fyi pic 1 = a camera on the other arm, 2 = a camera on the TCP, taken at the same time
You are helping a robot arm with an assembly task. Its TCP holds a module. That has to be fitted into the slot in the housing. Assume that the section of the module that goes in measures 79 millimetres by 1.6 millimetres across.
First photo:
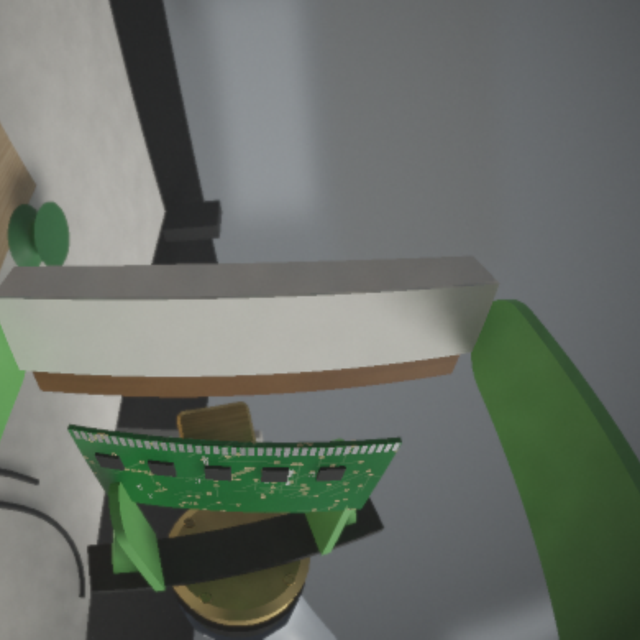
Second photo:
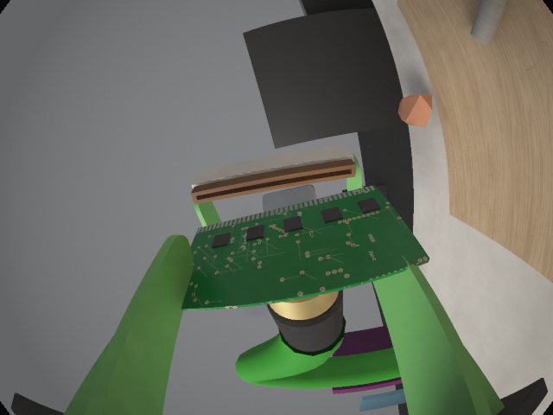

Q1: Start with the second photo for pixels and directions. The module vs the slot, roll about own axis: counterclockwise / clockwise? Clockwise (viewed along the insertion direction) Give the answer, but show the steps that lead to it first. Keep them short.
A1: Across its leading end, its midline runs from x=202, y=228 to x=370, y=187
Matched to the slot, that would run from x=199, y=221 to x=370, y=194
So it's rolled about 6° counterclockwise
Answer: counterclockwise
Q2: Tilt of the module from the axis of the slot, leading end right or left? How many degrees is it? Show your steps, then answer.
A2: Leading end at x=282, y=208
30 mm back along its center line: x=286, y=264
If it were straight, that would be at x=288, y=267
The difference has a component of 1.5 px left
At about 3.34 px/mm, that's 1.5 / 3.34 = 0.4 mm
Its rear end leans asin(0.4 / 30) = 1° that way, so its leading end points right
Answer: 1 deg right
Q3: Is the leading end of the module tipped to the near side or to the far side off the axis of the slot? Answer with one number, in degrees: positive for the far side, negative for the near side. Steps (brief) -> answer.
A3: Leading end at x=282, y=208
30 mm back along its center line: x=286, y=264
If it were straight, that would be at x=288, y=267
The difference has a component of 3.0 px to the near side
At about 2.03 px/mm, that's 3.0 / 2.03 = 1.5 mm
Its rear end leans asin(1.5 / 30) = 3° that way, so its leading end points to the far side
Answer: 3
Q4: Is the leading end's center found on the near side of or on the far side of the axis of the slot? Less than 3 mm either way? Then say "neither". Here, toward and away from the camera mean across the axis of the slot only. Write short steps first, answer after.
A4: Leading end at x=282, y=208, slot at x=271, y=184
Gap along the axis ≈ 19.3 mm
Pushed straight in, it lands at x=280, y=185
Its miss has a component of 1.8 px to the far side
Scale that way ≈ 1.79 px/mm
Offset = 1.8 / 1.79 = 1.0 mm
Answer: neither
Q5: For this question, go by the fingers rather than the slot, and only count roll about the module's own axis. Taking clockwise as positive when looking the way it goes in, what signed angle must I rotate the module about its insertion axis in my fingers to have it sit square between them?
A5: 16°
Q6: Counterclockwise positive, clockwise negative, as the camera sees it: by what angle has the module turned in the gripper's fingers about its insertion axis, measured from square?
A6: 16°
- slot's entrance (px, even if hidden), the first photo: x=252, y=381
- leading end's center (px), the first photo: x=231, y=443
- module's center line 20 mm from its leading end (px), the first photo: x=232, y=480
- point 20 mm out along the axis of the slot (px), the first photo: x=249, y=439
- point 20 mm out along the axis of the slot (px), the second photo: x=272, y=208
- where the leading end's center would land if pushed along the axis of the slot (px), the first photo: x=230, y=388
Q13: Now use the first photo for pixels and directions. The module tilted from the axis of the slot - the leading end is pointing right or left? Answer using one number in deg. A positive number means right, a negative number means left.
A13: 0
